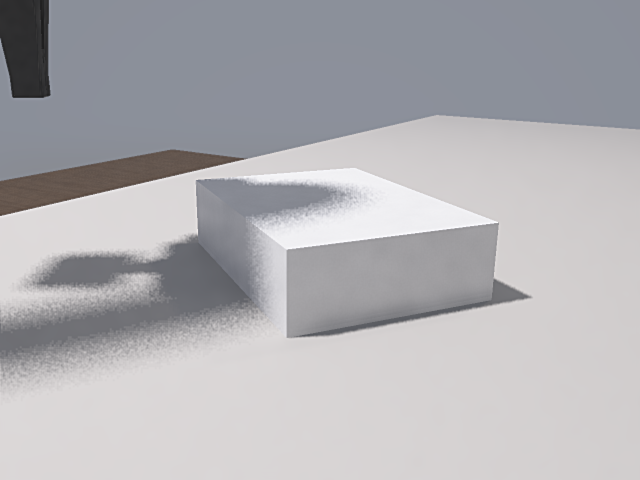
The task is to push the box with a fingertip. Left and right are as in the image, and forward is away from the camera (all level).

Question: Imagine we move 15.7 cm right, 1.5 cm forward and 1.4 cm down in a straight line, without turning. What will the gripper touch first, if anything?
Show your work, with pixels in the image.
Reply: Path of the gripper's tip: (31, 96) to (334, 123)
Height above the table: 9.9 cm to 8.5 cm
Nothing is in the way.
Answer: Nothing
